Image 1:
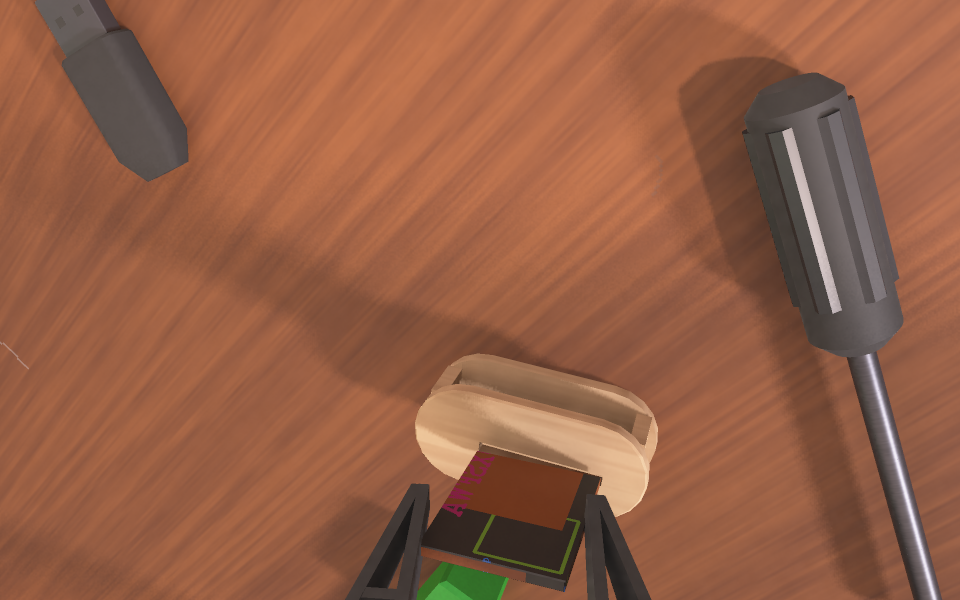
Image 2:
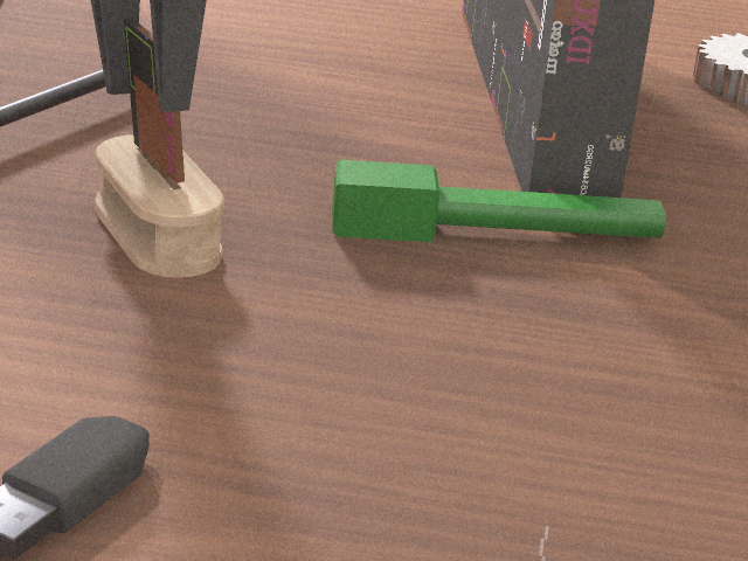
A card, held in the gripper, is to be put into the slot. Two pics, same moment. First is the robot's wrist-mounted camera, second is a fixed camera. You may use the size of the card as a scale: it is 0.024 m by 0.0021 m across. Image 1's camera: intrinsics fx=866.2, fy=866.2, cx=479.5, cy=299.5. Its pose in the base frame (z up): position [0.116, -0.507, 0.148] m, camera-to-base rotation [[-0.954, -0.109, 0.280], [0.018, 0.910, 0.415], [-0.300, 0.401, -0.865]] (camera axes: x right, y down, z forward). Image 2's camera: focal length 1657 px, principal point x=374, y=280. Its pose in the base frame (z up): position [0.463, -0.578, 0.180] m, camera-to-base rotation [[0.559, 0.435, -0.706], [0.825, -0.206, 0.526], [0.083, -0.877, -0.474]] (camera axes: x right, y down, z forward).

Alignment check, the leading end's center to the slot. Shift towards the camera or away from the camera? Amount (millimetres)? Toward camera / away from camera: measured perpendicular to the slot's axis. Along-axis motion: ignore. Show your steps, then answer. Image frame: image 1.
Image 1: leading end at x=537, y=468, slot at x=539, y=463
Image 2: leading end at x=159, y=162, slot at x=158, y=167
Let g be the gap along the axis, d the offset away from image 1's camera, and s the offset to the right in image 1
s ≈ 0.0 mm
In image 1 it looks 0.9 mm out along the axis: 0.61 g + 0.79 d = 0.9
In image 2 it looks 1.3 mm out along the axis: 0.91 g + 0.07 d + 0.41 s = 1.3
Solving: g = 1.4 mm, d = 0.0 mm
So: 0.0 mm

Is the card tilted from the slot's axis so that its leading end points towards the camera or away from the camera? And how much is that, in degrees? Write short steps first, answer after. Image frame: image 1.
If it were straight, the card would be seen about 38° from end-on
It's seen about 32° from end-on
Its back end leans 38 - 32 = 6° towards the camera, so its leading end points away from the camera
So: 6 degrees away

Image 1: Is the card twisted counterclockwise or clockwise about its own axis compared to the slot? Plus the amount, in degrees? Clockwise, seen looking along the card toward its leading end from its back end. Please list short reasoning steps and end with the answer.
Across its leading end, its midline runs from x=477, y=455 to x=600, y=481
Matched to the slot, that would run from x=477, y=451 to x=599, y=485
So it's rolled about 4° counterclockwise
So: 4 degrees counterclockwise
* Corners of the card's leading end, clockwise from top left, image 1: x=477, y=450, x=601, y=476, x=599, y=486, x=476, y=459
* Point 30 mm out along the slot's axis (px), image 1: x=494, y=569
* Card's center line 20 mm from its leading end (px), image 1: x=509, y=526
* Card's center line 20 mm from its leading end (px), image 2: x=153, y=84
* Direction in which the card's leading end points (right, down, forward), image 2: [0.00, 0.86, 0.52]
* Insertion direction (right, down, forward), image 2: [-0.08, 0.88, 0.47]
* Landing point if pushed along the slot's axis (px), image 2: x=158, y=167
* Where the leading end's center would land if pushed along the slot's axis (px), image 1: x=539, y=464

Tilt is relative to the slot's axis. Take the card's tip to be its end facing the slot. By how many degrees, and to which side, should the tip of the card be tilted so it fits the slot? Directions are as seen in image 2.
5° to the left

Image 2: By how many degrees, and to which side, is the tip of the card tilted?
5° to the right
